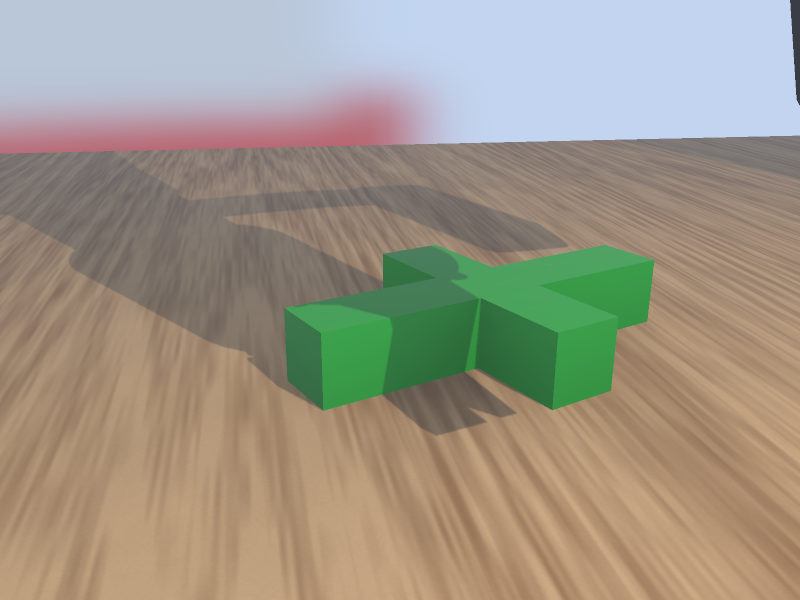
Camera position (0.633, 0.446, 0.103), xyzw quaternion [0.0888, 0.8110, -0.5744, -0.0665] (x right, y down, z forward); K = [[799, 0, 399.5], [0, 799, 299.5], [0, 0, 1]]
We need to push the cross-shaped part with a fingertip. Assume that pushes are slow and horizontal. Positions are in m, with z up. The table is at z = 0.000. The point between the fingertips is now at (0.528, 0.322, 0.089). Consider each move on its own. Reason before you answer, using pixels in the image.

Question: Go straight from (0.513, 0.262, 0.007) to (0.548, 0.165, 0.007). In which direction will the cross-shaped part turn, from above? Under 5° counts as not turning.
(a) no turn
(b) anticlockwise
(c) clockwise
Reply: Center of mass: (485, 315)
Path: (667, 382) to (451, 284)
Looking along the push, its line passes 0.019 m right of the center of mass.
Pushing on the right turns it counterclockwise.
Answer: b

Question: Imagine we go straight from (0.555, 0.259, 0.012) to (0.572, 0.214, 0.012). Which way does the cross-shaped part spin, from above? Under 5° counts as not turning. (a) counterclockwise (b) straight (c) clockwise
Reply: Center of mass: (485, 315)
Path: (523, 374) to (423, 321)
Looking along the push, its line passes 0.020 m left of the center of mass.
Pushing on the left turns it clockwise.
Answer: c

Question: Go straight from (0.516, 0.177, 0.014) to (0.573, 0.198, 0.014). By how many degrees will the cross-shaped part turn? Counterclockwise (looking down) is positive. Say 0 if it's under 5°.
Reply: Center of mass: (485, 315)
Path: (544, 270) to (409, 299)
Looking along the push, its line passes 0.021 m right of the center of mass.
Pushing on the right turns it counterclockwise.
Answer: 27
